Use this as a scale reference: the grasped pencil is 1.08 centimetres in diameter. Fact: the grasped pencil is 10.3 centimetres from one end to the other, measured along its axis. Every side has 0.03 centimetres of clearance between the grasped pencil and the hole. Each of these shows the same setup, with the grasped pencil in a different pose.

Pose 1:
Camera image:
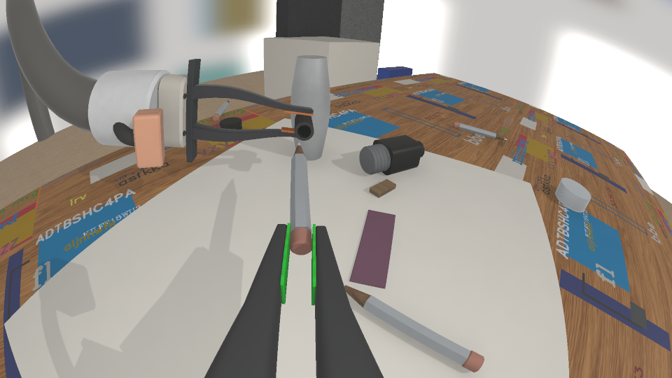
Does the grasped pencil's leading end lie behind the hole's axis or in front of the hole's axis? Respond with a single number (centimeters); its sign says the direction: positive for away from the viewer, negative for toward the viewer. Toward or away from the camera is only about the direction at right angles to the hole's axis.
0.3
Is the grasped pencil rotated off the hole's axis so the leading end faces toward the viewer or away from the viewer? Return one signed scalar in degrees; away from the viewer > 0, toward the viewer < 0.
-8.4
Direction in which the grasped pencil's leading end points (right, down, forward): [-0.12, -0.62, 0.78]

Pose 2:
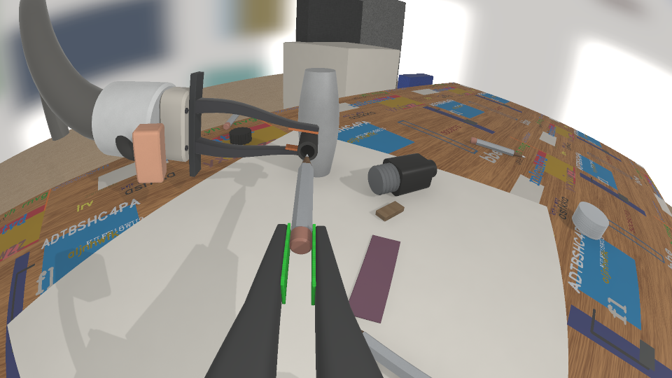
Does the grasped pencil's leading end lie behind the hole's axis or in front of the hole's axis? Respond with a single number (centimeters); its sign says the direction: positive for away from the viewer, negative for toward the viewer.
0.2
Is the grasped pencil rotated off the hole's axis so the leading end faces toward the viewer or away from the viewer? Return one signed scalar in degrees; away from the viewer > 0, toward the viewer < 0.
-2.7
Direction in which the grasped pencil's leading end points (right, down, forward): [-0.06, -0.53, 0.85]

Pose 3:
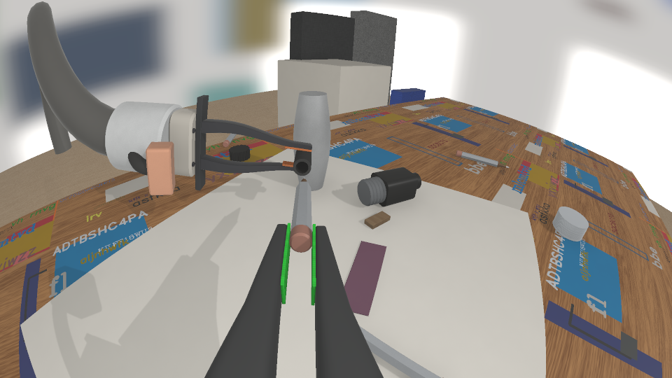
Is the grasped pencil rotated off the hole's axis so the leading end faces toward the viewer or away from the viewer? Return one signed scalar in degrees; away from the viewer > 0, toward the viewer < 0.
6.3
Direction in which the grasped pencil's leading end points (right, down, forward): [-0.09, -0.33, 0.94]

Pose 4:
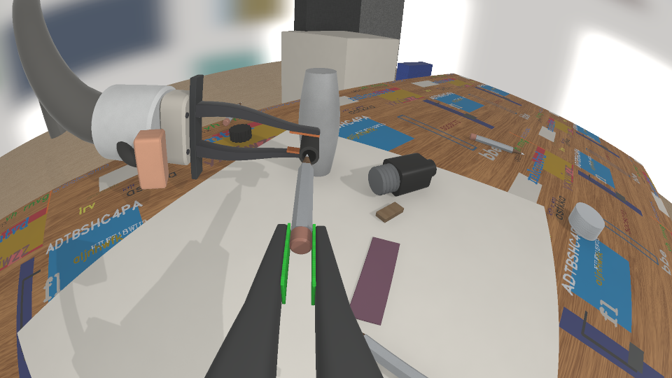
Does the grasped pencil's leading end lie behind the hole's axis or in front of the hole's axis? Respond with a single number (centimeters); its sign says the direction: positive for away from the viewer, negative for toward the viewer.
-0.2
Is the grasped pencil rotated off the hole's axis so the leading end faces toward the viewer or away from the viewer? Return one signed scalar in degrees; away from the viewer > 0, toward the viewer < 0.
0.0
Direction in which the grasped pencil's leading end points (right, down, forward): [-0.06, -0.53, 0.85]

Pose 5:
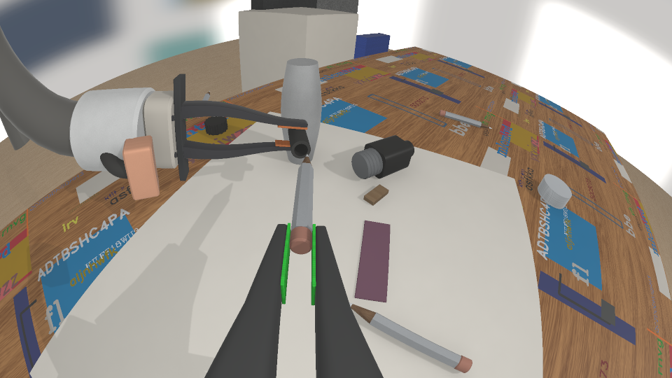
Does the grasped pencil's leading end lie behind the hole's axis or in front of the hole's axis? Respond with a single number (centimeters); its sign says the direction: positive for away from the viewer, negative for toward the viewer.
0.0
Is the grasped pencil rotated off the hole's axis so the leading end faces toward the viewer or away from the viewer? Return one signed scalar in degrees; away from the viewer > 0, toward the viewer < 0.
7.1
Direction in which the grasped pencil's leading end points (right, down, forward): [-0.06, -0.53, 0.85]

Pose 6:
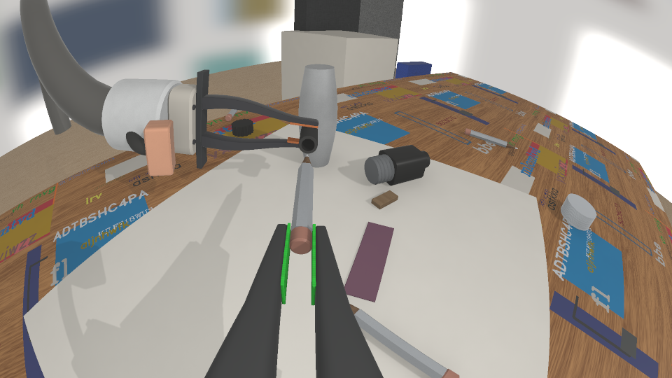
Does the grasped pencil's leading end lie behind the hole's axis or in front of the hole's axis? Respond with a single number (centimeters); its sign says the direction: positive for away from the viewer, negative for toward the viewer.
0.0
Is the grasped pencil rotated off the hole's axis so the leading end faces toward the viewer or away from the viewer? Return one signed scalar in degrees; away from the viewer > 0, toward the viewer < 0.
0.0
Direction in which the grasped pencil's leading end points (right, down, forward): [-0.06, -0.53, 0.85]
